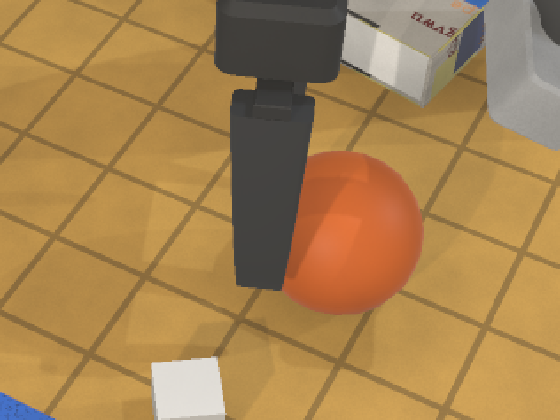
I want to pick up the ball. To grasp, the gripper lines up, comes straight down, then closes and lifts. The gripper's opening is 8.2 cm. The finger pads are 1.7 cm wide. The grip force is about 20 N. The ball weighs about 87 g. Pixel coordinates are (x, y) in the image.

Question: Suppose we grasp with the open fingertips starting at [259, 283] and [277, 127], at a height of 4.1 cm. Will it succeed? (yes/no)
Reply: no
